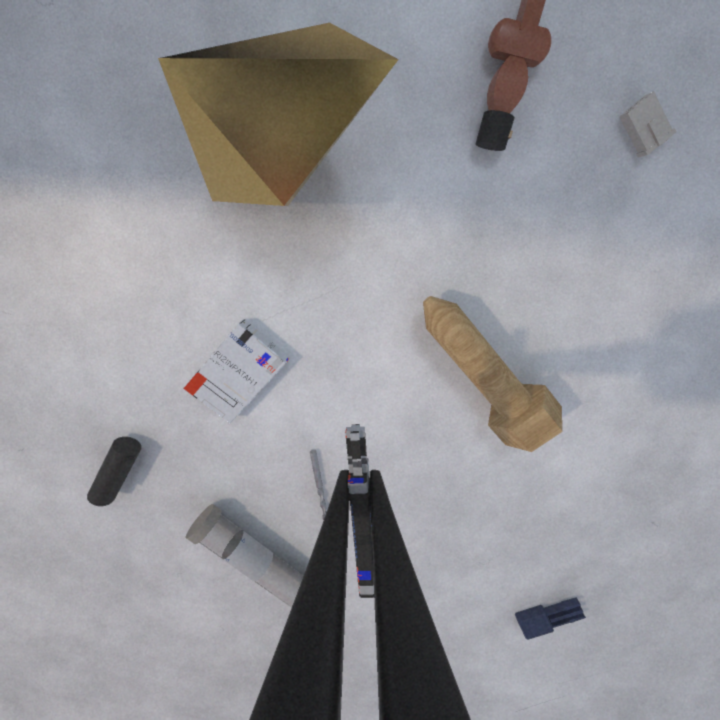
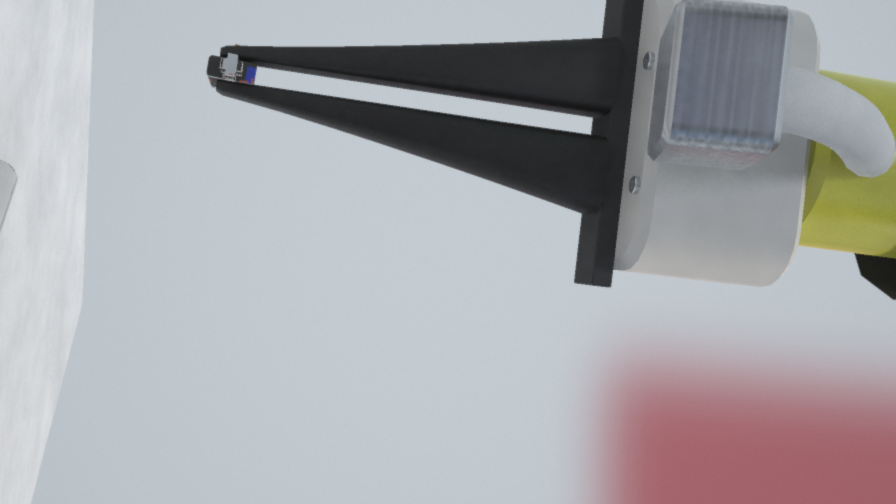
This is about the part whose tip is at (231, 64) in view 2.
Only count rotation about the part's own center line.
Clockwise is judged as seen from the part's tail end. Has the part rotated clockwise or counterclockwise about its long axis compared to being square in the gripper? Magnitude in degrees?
Counterclockwise, 2.8 degrees
